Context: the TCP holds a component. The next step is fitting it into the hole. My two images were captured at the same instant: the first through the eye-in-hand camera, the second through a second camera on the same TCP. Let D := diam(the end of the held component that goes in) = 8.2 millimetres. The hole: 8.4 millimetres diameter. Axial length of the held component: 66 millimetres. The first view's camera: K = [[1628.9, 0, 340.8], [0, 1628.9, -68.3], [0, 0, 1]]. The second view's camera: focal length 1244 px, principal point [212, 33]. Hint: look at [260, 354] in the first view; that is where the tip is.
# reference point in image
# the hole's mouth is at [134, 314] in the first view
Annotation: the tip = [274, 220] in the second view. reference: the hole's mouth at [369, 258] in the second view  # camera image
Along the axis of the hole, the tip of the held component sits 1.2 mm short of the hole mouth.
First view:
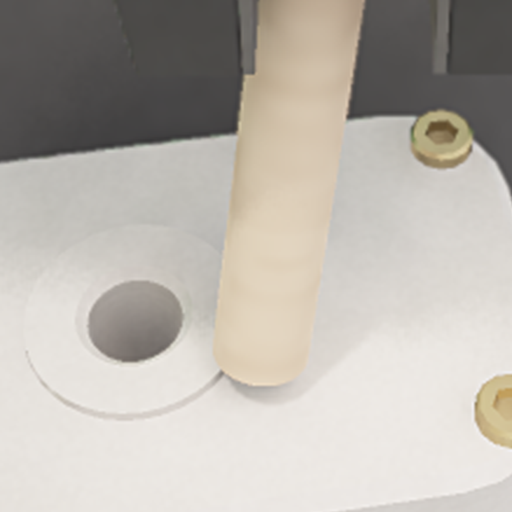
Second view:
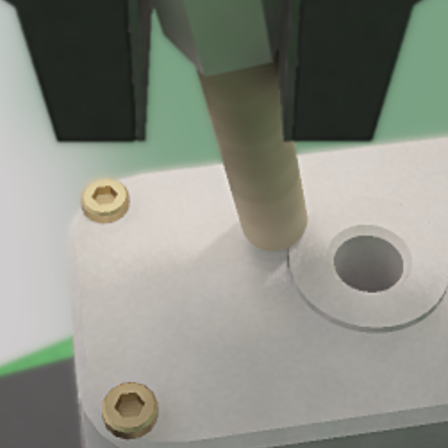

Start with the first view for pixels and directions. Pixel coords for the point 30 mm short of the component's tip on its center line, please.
[300, 58]

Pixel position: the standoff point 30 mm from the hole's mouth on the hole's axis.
[97, 86]

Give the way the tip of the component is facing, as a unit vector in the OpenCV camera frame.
[-0.13, 0.87, 0.47]

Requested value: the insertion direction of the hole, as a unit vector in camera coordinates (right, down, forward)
[0.00, 0.73, 0.68]

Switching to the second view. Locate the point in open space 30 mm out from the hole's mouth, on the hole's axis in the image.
[393, 82]

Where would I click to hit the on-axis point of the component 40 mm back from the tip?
[235, 52]

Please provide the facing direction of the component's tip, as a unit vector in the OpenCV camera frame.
[0.13, 0.53, 0.84]

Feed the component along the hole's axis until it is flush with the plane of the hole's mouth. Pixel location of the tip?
[274, 226]

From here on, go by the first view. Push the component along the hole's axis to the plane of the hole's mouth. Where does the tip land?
[260, 362]

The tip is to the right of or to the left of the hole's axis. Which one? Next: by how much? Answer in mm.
right, 10.3 mm

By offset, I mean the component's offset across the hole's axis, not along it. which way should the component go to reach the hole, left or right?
left

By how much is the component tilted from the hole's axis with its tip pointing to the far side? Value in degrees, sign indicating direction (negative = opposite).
-13

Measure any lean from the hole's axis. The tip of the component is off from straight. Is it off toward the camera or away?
toward

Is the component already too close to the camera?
Yes

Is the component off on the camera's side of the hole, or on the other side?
the camera's side

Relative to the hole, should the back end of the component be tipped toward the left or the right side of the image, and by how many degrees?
Toward the left side, 10 degrees

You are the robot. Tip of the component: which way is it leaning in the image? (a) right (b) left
b

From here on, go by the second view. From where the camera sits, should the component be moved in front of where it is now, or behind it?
in front
